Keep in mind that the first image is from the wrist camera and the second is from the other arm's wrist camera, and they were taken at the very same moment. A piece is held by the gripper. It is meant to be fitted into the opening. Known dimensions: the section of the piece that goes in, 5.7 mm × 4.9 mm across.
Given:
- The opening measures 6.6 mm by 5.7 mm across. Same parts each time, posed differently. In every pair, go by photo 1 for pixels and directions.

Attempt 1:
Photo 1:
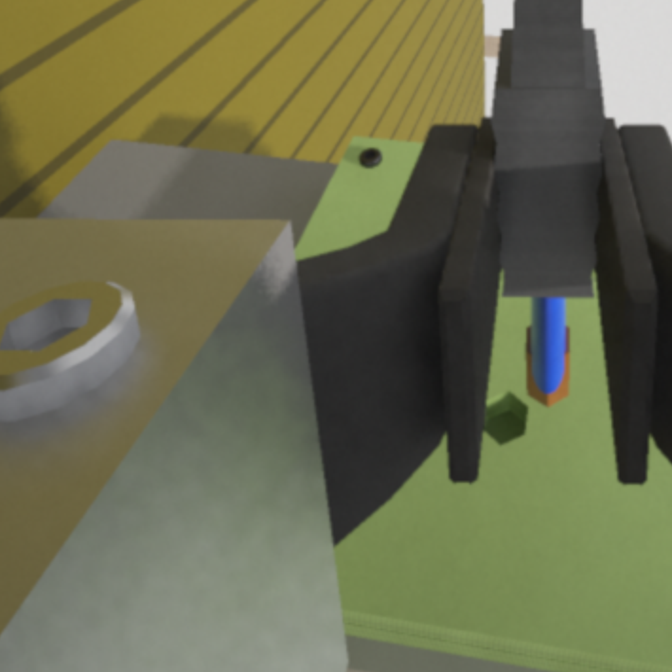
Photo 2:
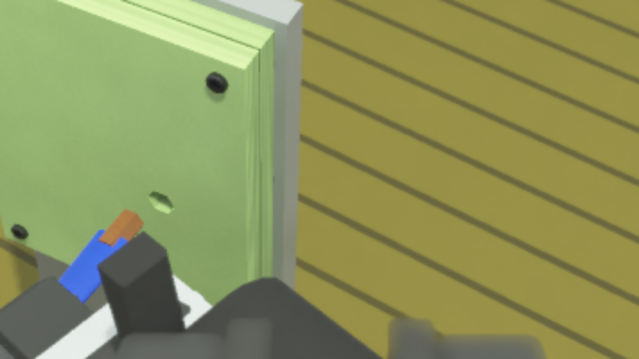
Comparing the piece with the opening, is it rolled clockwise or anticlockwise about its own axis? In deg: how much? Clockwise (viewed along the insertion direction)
anticlockwise, 6 degrees
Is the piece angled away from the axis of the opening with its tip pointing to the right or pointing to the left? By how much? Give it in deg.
right, 1 degree
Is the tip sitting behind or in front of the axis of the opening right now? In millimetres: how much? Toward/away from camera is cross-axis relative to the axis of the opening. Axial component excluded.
in front, 0.6 mm
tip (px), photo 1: x=547, y=384
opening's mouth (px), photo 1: x=505, y=417

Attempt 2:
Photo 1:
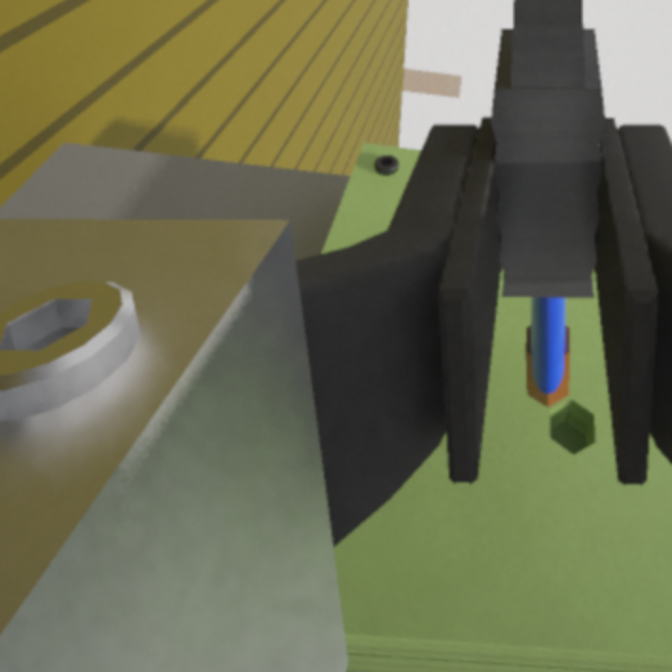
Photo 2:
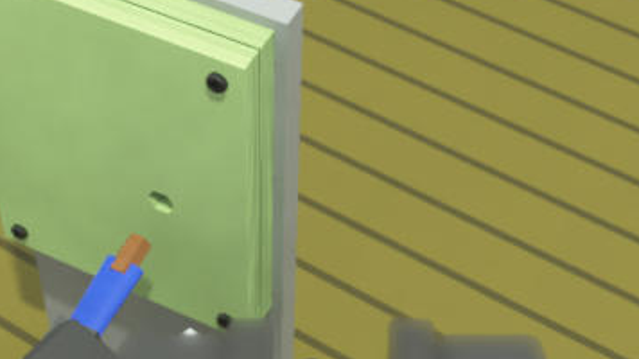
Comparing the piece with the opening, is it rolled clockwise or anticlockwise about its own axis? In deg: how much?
0 degrees
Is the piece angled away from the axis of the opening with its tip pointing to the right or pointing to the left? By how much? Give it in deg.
right, 8 degrees
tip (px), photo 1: x=547, y=384
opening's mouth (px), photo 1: x=572, y=426
